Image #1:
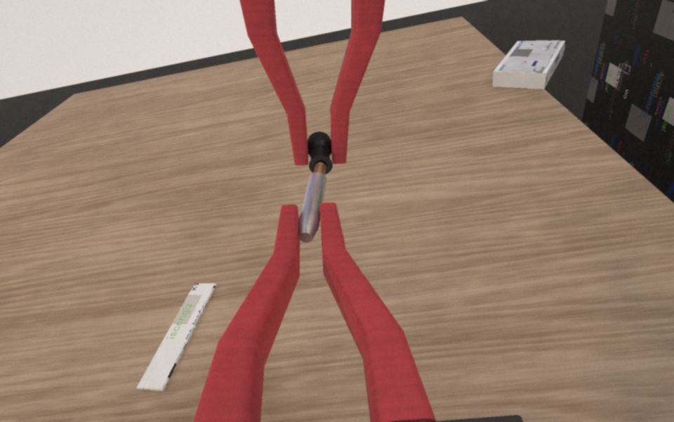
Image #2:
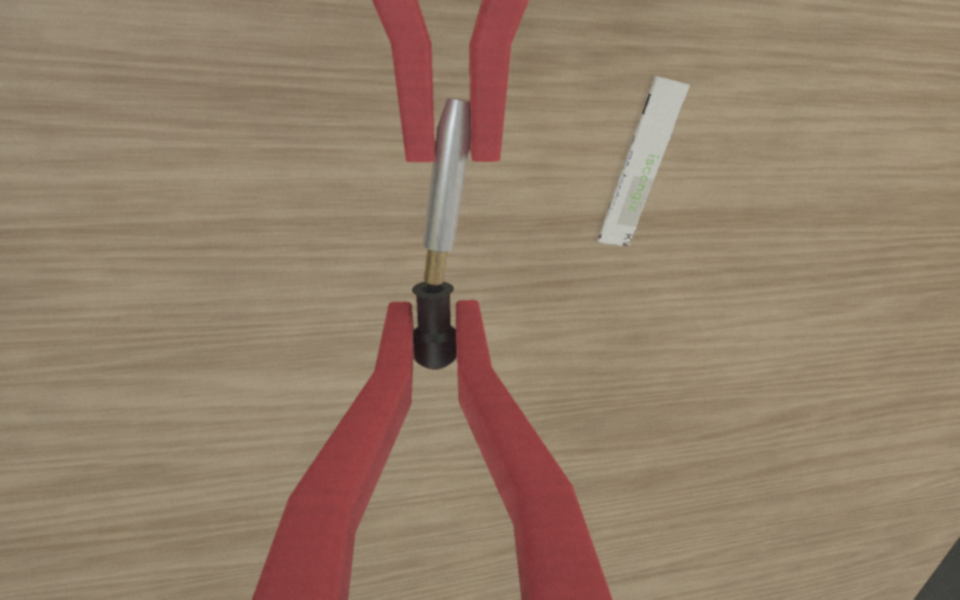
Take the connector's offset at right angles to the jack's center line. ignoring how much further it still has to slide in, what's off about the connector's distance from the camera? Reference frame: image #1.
it's too close

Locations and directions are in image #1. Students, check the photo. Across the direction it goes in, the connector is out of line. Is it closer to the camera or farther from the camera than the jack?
Closer

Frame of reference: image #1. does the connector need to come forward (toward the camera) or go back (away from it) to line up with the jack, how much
back, 2 mm

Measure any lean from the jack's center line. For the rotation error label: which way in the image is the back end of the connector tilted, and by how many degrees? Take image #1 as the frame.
Left, 9°

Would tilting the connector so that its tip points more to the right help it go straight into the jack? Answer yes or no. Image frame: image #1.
no

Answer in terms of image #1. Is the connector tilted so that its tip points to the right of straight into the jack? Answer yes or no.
yes
